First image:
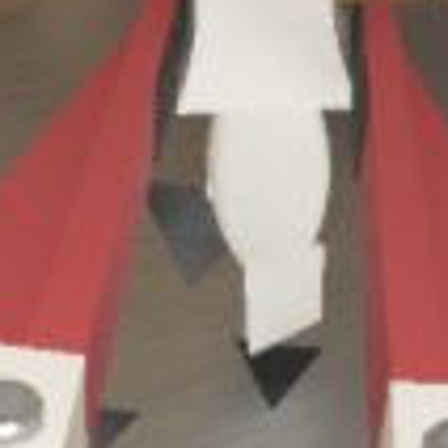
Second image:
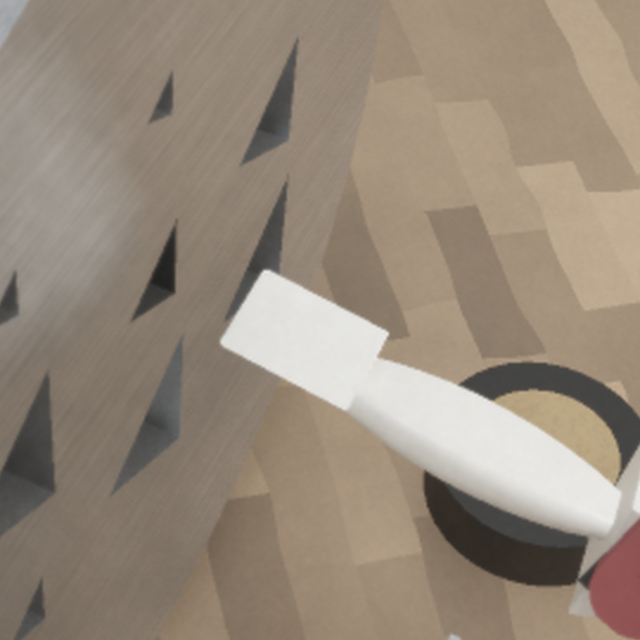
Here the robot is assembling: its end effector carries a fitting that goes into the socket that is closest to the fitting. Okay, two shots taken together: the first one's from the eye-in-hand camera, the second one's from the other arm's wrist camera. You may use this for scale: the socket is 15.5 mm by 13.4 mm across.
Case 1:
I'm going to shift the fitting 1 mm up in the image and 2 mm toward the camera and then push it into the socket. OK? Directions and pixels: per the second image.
Not yet. Swing the fitting's rear end 6° up in the image and 8° toward the camera, pivoting on its tip. Roll it 23° counterclockwise, as seen from its rear end. Then make that move, and guide it straight in.
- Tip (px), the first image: x=272, y=322
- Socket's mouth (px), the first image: x=276, y=366
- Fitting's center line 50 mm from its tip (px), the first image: x=266, y=94
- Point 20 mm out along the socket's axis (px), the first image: x=284, y=307
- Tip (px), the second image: x=237, y=319
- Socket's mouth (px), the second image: x=160, y=278
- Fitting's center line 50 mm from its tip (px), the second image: x=576, y=497
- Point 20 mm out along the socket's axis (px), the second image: x=294, y=332
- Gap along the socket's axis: 12 mm
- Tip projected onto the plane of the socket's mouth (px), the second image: x=161, y=288
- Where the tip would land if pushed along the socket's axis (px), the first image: x=268, y=355
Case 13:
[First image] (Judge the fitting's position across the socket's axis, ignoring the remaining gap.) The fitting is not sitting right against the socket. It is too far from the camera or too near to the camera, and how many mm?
Too far from the camera, by 2 mm.
